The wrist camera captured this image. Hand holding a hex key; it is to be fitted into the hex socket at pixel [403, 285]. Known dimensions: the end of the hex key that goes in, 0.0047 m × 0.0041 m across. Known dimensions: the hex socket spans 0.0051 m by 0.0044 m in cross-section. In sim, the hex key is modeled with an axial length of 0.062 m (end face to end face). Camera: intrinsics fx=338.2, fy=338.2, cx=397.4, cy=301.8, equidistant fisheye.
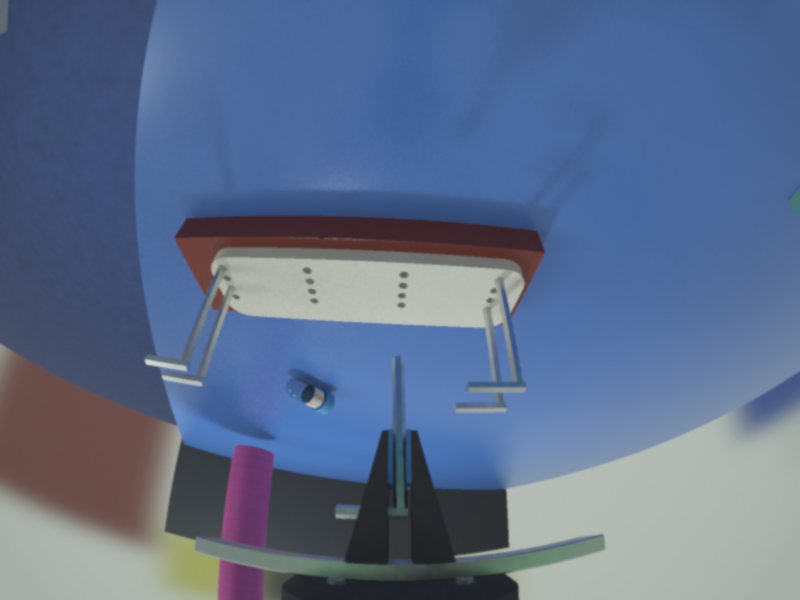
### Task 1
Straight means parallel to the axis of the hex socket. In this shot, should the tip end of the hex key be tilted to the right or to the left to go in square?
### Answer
It should be tilted to the right.

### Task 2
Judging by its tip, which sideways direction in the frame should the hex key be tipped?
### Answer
Right

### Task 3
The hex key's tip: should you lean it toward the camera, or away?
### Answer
toward

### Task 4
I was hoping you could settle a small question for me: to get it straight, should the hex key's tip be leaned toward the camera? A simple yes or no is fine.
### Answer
Yes

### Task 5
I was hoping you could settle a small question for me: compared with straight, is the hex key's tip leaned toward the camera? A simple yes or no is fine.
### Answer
No

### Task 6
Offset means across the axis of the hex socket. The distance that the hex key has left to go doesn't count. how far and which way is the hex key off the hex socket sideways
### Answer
1.6 mm left

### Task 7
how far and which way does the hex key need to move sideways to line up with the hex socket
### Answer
1.6 mm right

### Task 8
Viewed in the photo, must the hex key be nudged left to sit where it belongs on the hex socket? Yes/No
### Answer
No

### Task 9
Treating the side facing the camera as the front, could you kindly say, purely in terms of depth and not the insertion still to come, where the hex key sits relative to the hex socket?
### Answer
In front of it

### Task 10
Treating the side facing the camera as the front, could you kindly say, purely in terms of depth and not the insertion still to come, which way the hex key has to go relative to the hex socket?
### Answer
Toward the back
